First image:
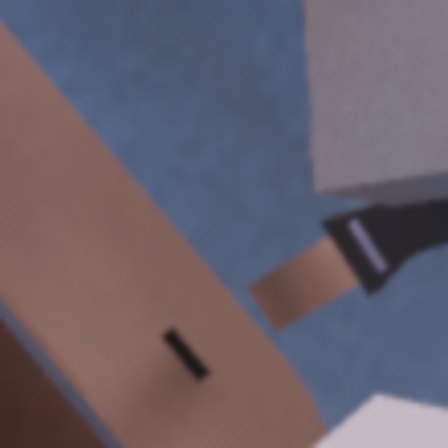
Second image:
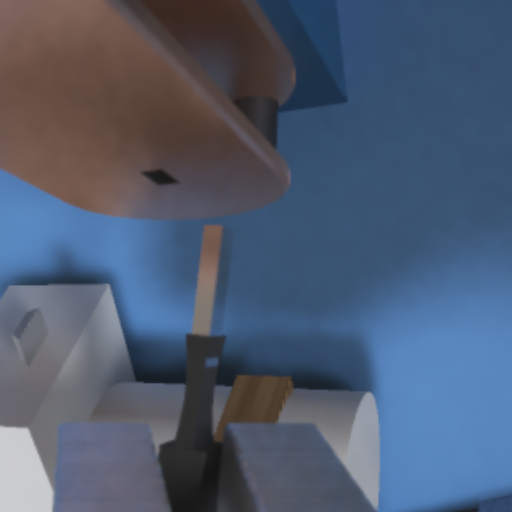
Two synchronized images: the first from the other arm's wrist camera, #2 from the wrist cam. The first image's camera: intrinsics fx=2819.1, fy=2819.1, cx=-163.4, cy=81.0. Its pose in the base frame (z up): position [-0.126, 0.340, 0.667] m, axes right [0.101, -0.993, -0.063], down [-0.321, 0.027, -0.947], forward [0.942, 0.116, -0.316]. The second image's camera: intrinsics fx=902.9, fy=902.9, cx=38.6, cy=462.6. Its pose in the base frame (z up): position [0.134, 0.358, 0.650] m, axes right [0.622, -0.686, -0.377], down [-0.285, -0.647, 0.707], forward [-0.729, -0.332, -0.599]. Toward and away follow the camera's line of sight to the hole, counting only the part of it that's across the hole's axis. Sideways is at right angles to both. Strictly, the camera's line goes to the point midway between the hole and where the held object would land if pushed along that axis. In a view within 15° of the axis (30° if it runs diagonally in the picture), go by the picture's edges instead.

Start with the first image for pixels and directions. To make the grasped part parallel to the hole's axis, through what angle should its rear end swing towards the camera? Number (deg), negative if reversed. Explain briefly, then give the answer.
If it were straight, the grasped part would be seen about 56° from end-on
It's seen about 49° from end-on
Its rear end leans 56 - 49 = 7° nearer to the camera, so its leading end points further from the camera
Answer: -7

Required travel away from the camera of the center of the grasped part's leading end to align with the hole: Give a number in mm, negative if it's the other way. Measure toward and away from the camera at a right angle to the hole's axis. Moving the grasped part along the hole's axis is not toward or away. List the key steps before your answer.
The first image: leading end at (266, 306), hole at (185, 354)
The second image: leading end at (219, 227), hole at (160, 177)
Let g be the gap along the axis, d the offset away from the first image's camera, and s the offset downward in the first image
s ≈ 1.1 mm
In the first image it looks 7.5 mm out along the axis: 0.81 g + 0.58 d = 7.5
In the second image it looks 5.8 mm across the axis (right is positive): 0.92 d + 0.38 s = 5.8
Solving: g = 5.1 mm, d = 5.8 mm
Answer: -5.8

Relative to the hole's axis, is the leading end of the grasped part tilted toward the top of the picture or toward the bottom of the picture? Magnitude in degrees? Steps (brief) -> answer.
Leading end at (266, 306)
10 mm back along its center line: (349, 256)
If it were straight, that would be at (347, 239)
The difference has a component of 14.4 px toward the bottom of the picture
At about 12.81 px/mm, that's 14.4 / 12.81 = 1.1 mm
Its rear end leans asin(1.1 / 10) = 6° that way, so its leading end points toward the top of the picture
Answer: up, 6°
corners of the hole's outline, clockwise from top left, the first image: (161, 337), (173, 327), (210, 372), (198, 381)
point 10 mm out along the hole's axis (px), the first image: (265, 288)
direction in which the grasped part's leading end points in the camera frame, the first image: [-0.55, 0.45, 0.71]
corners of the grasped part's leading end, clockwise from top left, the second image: (204, 224), (222, 225), (234, 230), (216, 229)
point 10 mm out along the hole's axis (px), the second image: (156, 280)
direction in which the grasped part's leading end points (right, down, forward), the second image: [0.09, -0.98, -0.19]
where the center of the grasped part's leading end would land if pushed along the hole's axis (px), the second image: (221, 174)
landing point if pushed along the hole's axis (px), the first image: (226, 338)

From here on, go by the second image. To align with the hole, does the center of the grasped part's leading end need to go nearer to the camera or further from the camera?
further

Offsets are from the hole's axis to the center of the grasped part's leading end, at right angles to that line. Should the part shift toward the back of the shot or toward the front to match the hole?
Toward the back

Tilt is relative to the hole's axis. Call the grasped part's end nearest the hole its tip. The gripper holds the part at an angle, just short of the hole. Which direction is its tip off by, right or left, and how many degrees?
Right, 4 degrees

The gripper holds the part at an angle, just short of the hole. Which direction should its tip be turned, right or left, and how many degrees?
Left, 4 degrees
